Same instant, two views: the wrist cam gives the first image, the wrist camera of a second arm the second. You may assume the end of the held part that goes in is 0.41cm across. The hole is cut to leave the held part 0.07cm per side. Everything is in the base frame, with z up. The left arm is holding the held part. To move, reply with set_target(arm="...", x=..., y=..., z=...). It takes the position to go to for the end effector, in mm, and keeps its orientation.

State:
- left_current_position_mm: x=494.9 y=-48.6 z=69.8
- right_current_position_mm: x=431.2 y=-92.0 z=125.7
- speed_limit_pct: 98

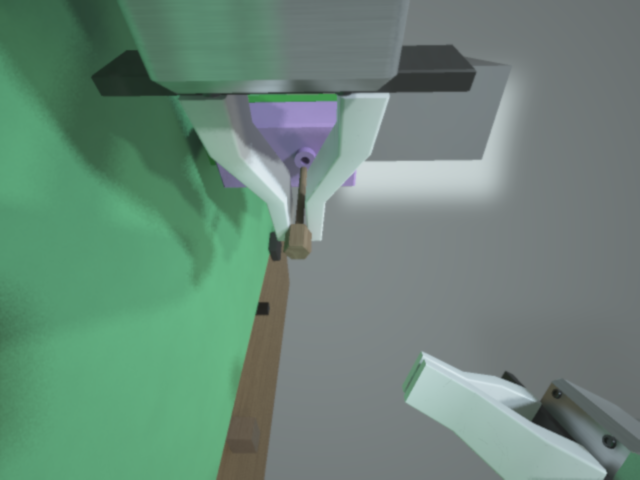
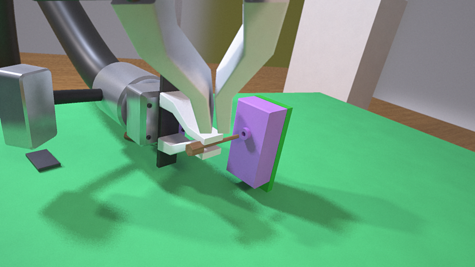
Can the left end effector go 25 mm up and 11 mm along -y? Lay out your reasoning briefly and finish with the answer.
Now at x=494.9 y=-48.6 z=69.8
Move by x=0.0 y=-11.0 z=25.0
x: 494.9 + 0.0 = 494.9
y: -48.6 - 11.0 = -59.6
z: 69.8 + 25.0 = 94.8
=> set_target(arm="left", x=494.9, y=-59.6, z=94.8)
